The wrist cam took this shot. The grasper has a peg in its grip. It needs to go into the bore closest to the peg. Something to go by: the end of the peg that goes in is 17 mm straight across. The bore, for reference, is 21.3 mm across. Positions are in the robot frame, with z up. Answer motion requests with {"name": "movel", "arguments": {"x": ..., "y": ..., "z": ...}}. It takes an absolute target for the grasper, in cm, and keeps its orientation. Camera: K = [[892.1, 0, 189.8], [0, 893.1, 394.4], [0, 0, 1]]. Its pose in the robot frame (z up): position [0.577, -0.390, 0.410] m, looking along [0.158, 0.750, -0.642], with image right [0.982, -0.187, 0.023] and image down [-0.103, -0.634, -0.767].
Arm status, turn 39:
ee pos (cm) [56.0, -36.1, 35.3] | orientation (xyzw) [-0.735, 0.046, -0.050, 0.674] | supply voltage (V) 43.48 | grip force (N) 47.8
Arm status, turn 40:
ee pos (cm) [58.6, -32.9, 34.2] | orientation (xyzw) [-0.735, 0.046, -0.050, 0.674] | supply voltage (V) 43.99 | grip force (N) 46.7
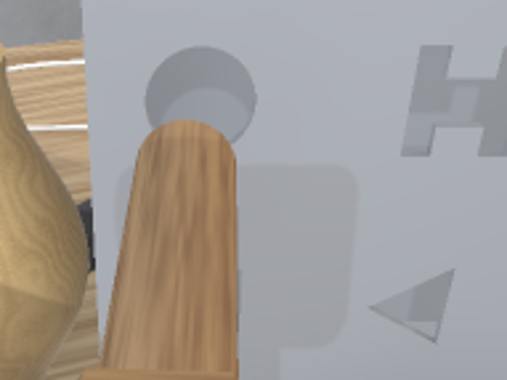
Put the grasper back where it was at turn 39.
{"name": "movel", "arguments": {"x": 56.0, "y": -36.1, "z": 35.3}}
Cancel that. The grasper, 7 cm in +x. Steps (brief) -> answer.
Now at [58.6, -32.9, 34.2]
Move by [7.0, 0.0, 0.0]
x: 58.6 + 7.0 = 65.6
y: -32.9 + 0.0 = -32.9
z: 34.2 + 0.0 = 34.2
Final answer: {"name": "movel", "arguments": {"x": 65.6, "y": -32.9, "z": 34.2}}
